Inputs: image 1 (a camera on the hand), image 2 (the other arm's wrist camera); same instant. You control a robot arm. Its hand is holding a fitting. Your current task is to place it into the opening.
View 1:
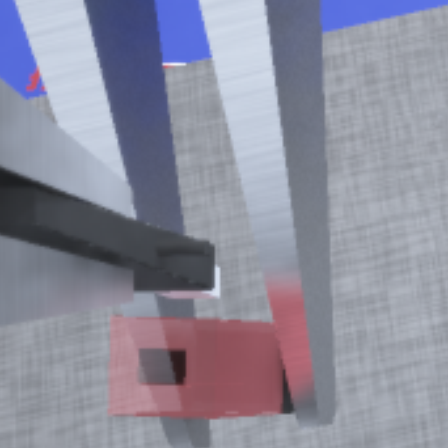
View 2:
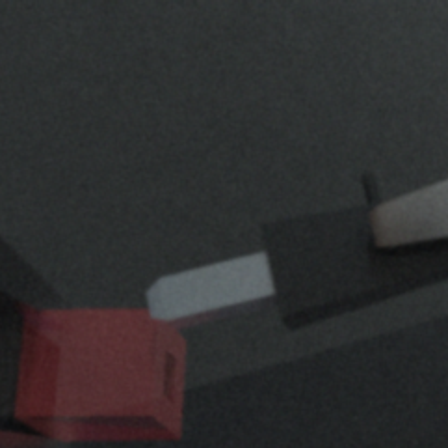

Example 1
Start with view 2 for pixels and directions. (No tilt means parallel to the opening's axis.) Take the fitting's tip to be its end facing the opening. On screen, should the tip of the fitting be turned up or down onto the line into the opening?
up
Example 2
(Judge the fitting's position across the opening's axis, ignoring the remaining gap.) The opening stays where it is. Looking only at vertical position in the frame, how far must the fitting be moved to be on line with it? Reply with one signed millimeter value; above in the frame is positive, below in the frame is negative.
-8.0 mm
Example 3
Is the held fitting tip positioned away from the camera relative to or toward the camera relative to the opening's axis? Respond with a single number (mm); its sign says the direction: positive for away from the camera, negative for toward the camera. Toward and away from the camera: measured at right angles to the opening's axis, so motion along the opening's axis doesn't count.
-7.0
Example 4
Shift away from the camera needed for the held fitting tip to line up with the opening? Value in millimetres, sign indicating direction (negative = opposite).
7.0
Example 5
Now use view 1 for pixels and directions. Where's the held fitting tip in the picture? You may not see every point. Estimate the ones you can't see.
(202, 285)
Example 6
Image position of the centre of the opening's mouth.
(161, 367)
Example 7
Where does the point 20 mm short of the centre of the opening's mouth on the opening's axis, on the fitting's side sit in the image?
(43, 367)
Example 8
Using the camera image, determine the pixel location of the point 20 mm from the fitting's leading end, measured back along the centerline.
(133, 259)
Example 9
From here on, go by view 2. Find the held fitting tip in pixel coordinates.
(152, 308)
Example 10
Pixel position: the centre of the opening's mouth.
(169, 376)
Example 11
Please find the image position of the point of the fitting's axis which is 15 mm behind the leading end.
(280, 276)
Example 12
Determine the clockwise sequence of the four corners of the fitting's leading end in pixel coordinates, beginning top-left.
(146, 292), (153, 298), (157, 323), (151, 318)
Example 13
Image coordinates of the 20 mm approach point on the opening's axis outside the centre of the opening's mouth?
(334, 373)
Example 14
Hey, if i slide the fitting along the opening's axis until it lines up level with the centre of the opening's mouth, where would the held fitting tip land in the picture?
(147, 308)
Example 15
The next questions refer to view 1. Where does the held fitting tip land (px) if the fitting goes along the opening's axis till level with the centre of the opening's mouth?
(205, 285)
